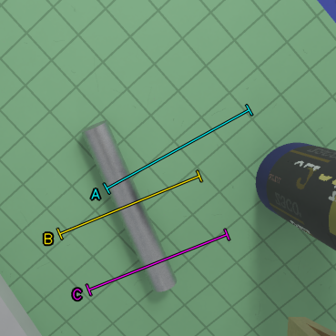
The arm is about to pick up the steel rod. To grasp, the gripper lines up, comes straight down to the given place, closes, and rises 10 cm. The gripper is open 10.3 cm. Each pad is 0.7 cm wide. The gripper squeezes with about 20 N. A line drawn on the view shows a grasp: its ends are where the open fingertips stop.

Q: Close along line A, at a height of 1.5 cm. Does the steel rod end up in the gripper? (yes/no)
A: no
